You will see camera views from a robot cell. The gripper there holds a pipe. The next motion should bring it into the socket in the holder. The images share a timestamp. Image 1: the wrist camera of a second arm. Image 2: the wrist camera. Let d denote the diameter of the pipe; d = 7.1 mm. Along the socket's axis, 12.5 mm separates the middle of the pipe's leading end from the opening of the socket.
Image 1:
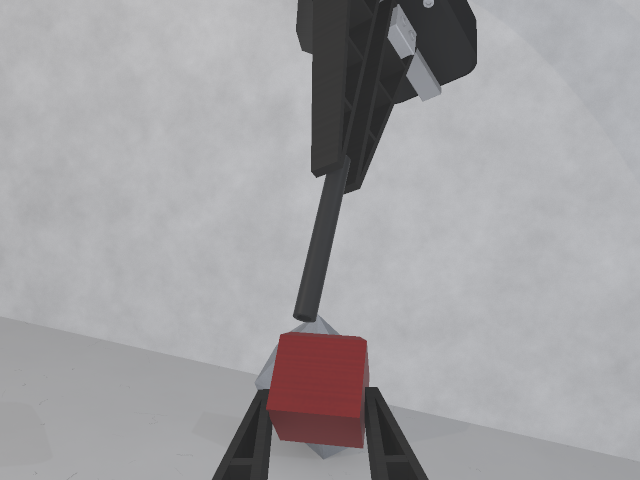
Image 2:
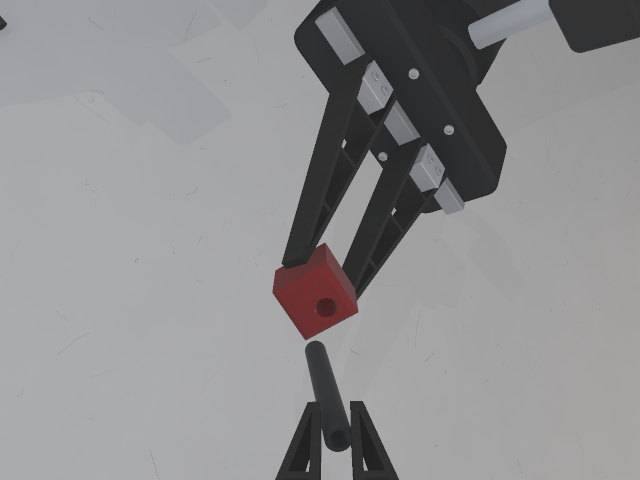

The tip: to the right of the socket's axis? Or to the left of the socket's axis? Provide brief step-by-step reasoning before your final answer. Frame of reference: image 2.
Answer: Tip at (315, 350), socket at (326, 308)
Gap along the axis ≈ 12.5 mm
Pushed straight in, it lands at (315, 332)
Its miss has a component of 12.0 px to the left
Scale that way ≈ 2.81 px/mm
Offset = 12.0 / 2.81 = 4.3 mm
Answer: Left
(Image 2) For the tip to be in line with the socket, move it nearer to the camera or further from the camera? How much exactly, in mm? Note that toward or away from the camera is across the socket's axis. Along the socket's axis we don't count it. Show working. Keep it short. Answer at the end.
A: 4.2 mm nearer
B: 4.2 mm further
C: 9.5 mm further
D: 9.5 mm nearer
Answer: Image 2: tip at (315, 350), socket at (326, 308)
Image 1: tip at (304, 318), socket at (316, 344)
Let g be the gap along the axis, d the offset away from image 2's camera, and s the offset to the right in image 2
s ≈ -4.3 mm
In image 2 it looks 14.0 mm out along the axis: 0.45 g + 0.89 d + 0.02 s = 14.0
In image 1 it looks 7.1 mm out along the axis: 0.9 g - 0.28 d + 0.34 s = 7.1
Solving: g = 12.5 mm, d = 9.5 mm
Answer: D
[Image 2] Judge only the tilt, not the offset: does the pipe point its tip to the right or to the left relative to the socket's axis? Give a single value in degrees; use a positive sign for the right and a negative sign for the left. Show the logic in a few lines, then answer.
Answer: Tip at (315, 350)
50 mm back along its center line: (334, 422)
If it were straight, that would be at (316, 450)
The difference has a component of 18.8 px to the right
At about 3.88 px/mm, that's 18.8 / 3.88 = 4.8 mm
Its tail end leans asin(4.8 / 50) = 6° that way, so its tip points to the left
Answer: -6
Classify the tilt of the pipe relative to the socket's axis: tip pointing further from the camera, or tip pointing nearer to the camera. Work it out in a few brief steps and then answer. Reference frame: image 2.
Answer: If it were straight, the pipe would be seen about 31° from end-on
It's seen about 22° from end-on
Its tail end leans 31 - 22 = 9° nearer to the camera, so its tip points further from the camera
Answer: Further
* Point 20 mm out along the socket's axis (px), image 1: (325, 283)
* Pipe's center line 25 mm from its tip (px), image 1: (321, 244)
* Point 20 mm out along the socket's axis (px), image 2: (327, 336)
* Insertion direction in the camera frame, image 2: [-0.01, -0.35, 0.94]
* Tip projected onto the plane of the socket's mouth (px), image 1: (297, 356)
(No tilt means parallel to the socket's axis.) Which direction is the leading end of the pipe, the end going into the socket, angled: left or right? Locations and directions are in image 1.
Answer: left
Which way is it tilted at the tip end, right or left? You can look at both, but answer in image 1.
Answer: left
